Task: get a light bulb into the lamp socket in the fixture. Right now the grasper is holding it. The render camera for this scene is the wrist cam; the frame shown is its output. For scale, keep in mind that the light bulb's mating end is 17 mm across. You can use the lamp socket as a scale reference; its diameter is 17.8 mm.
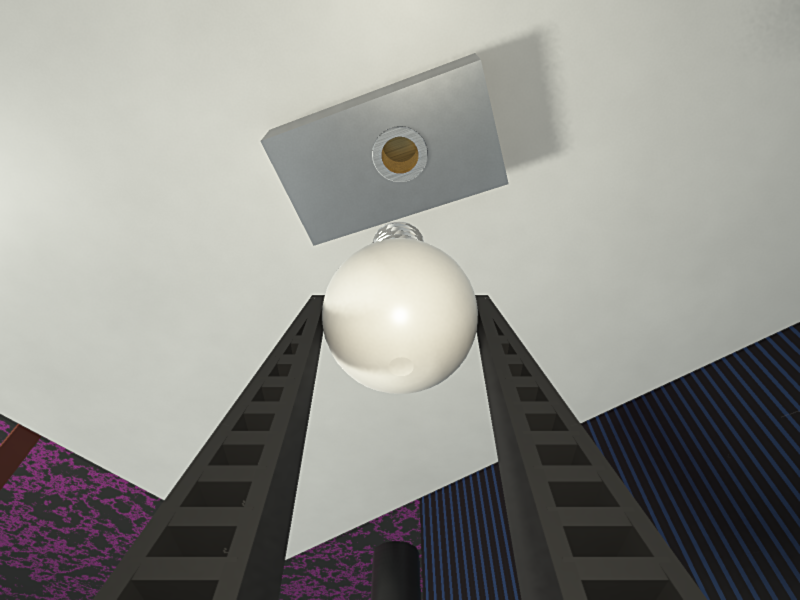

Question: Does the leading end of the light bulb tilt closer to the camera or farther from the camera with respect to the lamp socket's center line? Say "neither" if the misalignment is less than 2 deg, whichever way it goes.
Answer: neither

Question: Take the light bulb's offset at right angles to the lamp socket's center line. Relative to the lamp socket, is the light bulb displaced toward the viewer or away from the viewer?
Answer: Toward the viewer

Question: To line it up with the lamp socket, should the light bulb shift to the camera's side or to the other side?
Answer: the other side

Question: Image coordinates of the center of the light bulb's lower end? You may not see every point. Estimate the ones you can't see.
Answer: (398, 244)

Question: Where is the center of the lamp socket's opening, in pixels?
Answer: (399, 155)

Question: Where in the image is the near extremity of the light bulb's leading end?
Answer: (398, 221)

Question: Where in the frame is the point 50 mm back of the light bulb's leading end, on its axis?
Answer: (400, 342)

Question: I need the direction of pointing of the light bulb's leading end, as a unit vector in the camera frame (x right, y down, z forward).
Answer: [-0.01, -0.55, 0.83]

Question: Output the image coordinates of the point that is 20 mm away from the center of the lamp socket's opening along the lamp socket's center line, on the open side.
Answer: (399, 170)

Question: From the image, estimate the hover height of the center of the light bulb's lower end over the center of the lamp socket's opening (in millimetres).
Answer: 90.2 mm

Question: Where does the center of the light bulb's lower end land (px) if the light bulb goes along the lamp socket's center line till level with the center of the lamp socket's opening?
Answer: (398, 153)

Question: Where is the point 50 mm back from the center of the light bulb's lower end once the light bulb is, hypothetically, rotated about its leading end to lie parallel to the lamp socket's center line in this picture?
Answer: (397, 346)
